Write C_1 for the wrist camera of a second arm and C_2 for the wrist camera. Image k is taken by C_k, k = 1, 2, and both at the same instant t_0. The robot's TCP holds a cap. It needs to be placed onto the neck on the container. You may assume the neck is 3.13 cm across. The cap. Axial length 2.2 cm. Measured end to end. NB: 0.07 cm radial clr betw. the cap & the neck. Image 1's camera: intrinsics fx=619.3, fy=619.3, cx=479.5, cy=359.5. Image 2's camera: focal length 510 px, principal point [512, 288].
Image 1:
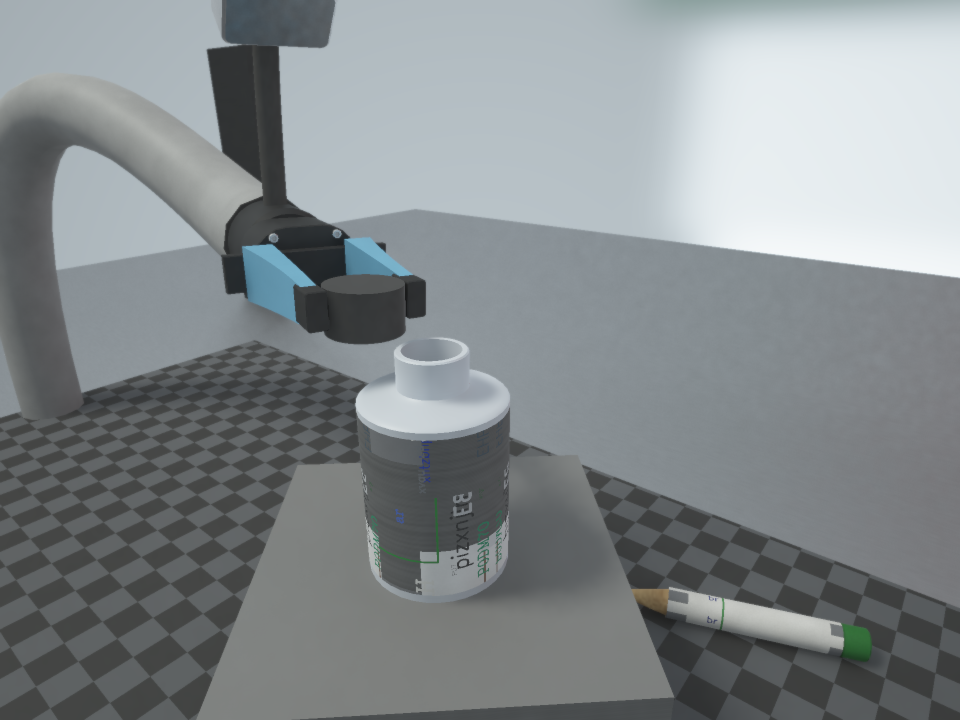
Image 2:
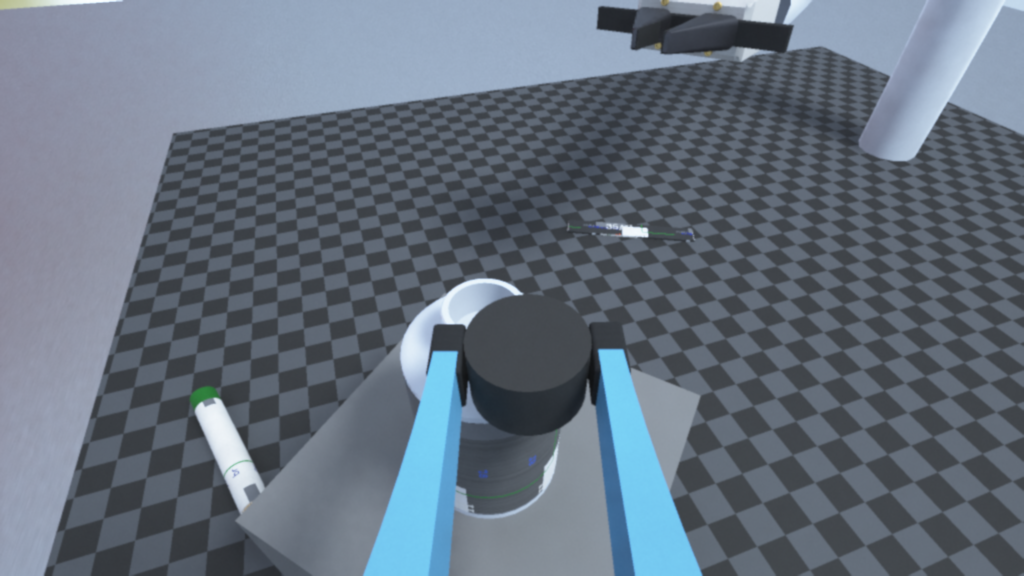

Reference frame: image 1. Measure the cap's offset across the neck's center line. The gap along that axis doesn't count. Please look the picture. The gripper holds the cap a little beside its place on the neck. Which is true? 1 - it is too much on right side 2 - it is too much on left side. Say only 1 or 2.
2

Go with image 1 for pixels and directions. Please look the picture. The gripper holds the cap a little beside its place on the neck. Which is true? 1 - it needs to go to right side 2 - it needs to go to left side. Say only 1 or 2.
1

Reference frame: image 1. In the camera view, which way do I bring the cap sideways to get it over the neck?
To the right

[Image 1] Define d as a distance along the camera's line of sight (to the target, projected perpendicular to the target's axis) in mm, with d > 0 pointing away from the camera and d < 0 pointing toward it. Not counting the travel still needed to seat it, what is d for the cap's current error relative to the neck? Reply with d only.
26

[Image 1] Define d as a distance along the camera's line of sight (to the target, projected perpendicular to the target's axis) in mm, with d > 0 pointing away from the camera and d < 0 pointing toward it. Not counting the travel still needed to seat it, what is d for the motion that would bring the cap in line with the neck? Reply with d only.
-26

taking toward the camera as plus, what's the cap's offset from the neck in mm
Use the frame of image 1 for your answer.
-26 mm

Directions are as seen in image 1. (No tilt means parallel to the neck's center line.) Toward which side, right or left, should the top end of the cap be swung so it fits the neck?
left
